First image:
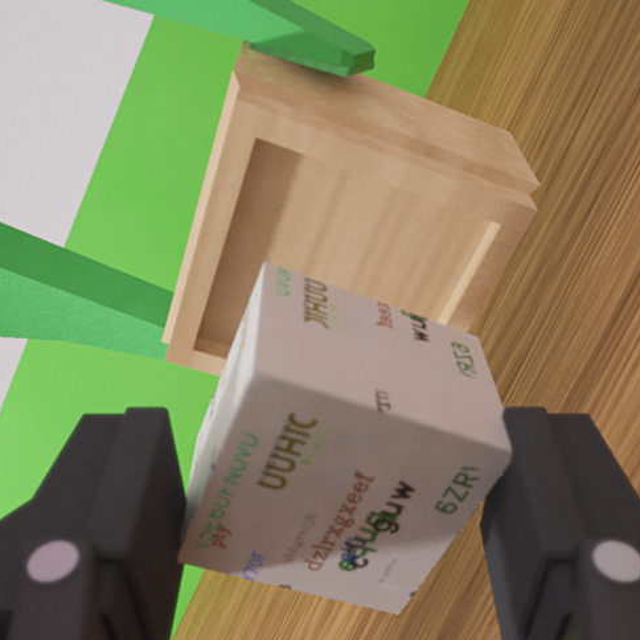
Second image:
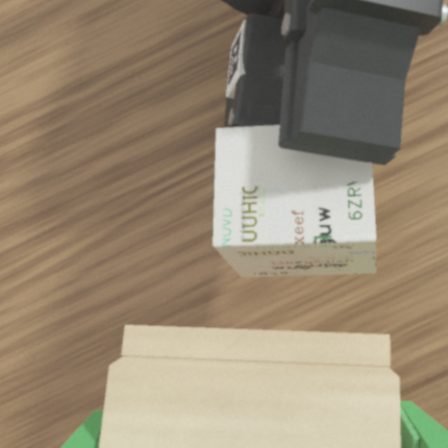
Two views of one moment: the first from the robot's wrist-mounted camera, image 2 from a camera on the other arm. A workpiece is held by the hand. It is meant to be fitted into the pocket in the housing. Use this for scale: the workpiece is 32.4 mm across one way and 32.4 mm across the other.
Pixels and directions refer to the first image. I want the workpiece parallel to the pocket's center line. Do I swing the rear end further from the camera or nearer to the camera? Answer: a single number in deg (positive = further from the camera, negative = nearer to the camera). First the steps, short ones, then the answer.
Leading end at [331, 387]
20 mm back along its center line: [335, 478]
If it were straight, that would be at [332, 484]
The difference has a component of 5.2 px nearer to the camera
At about 5.4 px/mm, that's 5.2 / 5.4 = 1.0 mm
Its rear end leans asin(1.0 / 20) = 3° that way, so its leading end points further from the camera
Final answer: +3
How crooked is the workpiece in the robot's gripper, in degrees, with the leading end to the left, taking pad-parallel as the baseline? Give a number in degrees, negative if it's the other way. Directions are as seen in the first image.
+2
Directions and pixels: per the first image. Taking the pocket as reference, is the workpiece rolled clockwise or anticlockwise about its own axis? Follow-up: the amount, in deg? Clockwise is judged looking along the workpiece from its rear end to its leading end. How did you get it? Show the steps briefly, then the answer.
Across its leading end, its midline runs from [228, 355] to [427, 418]
Matched to the pocket, that would run from [227, 358] to [428, 415]
So it's rolled about 2° clockwise
Final answer: clockwise, 2 deg
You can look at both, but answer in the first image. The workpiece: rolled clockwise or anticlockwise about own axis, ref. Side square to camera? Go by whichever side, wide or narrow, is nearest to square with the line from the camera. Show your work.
Across its leading end, its midline runs from [228, 355] to [427, 418]
Square to the camera, that would run from [224, 392] to [438, 383]
So it's rolled about 24° clockwise
Final answer: clockwise
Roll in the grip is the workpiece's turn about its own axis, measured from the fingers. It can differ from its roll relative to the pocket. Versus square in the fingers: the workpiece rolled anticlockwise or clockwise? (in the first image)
clockwise
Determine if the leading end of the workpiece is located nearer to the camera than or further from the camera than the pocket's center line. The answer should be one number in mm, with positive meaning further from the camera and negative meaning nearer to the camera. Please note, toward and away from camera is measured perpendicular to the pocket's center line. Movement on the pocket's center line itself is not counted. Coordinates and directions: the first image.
+6.2
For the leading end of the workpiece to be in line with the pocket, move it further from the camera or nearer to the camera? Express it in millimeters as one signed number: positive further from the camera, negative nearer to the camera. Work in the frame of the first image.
-6.2
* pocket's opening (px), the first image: [337, 291]
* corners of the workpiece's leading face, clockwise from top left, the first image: [264, 260], [477, 335], [384, 488], [197, 435]
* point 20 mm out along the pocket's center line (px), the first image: [339, 363]
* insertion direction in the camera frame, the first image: [-0.01, -0.63, 0.77]
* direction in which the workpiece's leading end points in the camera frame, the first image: [-0.03, -0.60, 0.80]
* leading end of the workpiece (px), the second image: [301, 261]
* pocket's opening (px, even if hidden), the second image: [268, 344]
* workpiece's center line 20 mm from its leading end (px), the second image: [299, 174]
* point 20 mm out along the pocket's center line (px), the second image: [273, 249]
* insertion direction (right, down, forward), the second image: [-0.04, 0.93, -0.36]
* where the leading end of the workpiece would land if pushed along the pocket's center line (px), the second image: [298, 345]
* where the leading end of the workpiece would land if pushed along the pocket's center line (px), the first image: [330, 322]
